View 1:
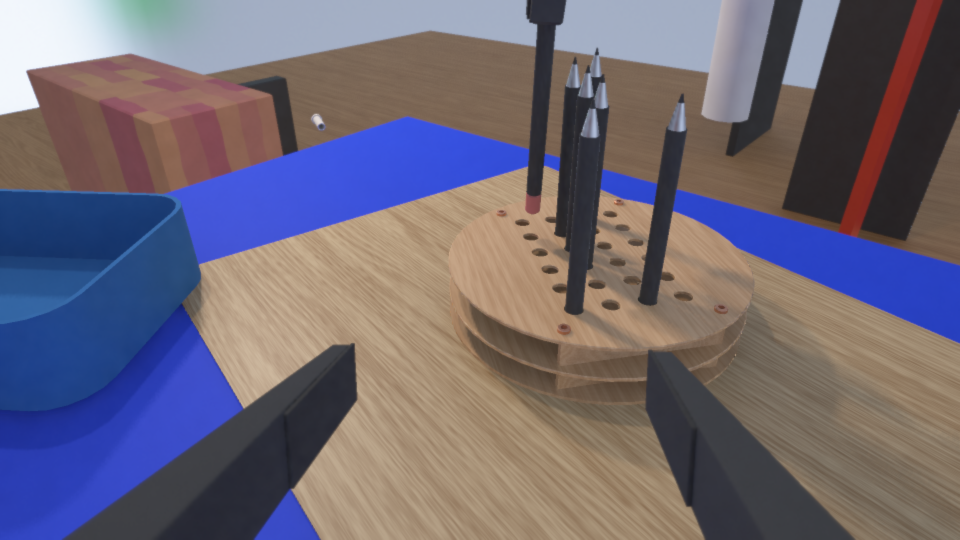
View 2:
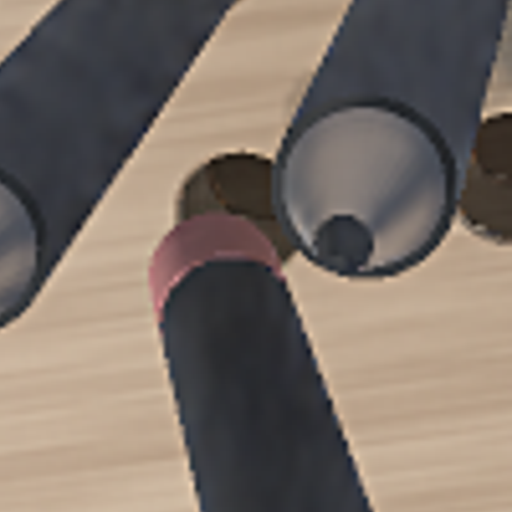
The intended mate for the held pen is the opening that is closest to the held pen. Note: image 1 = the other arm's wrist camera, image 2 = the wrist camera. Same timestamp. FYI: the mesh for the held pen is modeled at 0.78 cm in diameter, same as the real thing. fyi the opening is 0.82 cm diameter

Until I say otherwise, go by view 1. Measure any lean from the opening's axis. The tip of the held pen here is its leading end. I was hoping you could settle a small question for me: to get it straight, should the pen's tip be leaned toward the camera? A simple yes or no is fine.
Yes
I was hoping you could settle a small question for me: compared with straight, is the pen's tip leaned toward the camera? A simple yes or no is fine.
No
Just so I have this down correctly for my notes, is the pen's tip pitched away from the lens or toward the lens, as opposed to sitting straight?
Away
